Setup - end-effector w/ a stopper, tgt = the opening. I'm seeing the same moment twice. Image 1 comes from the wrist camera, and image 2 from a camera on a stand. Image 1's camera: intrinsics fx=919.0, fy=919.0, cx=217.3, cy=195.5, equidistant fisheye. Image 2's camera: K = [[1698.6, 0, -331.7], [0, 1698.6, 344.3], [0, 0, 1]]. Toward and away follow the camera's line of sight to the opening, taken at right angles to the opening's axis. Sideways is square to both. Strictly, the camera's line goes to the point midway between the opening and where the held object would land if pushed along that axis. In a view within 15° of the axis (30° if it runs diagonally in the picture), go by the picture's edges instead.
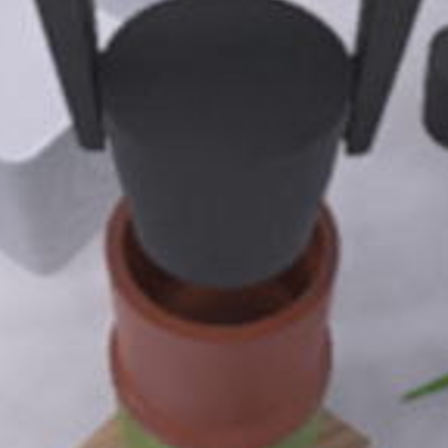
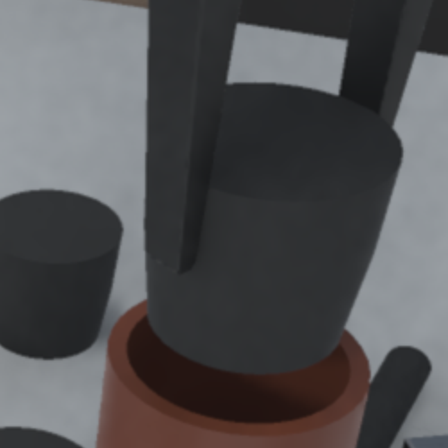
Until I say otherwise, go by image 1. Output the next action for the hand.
It's lined up and straight, so slide it straight in.
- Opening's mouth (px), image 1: x=222, y=240
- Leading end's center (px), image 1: x=223, y=212
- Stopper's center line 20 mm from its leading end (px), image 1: x=225, y=126
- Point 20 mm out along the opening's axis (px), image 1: x=223, y=160
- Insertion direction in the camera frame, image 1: [-0.01, 0.63, 0.78]
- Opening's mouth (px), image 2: x=236, y=356
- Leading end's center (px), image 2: x=243, y=318
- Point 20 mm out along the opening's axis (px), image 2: x=255, y=249
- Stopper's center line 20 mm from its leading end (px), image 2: x=261, y=207
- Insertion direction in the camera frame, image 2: [0.06, 0.81, 0.59]
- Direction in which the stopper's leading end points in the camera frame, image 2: [0.06, 0.81, 0.59]
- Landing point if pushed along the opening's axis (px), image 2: x=236, y=356
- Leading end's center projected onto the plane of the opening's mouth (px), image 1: x=223, y=239
